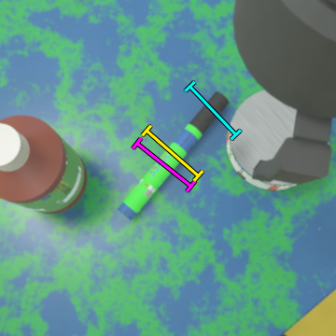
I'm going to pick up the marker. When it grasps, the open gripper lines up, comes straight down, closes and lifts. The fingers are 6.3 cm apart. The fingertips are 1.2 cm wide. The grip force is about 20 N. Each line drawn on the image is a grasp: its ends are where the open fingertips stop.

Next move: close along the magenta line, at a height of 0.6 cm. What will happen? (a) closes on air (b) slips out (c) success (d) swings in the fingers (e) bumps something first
c
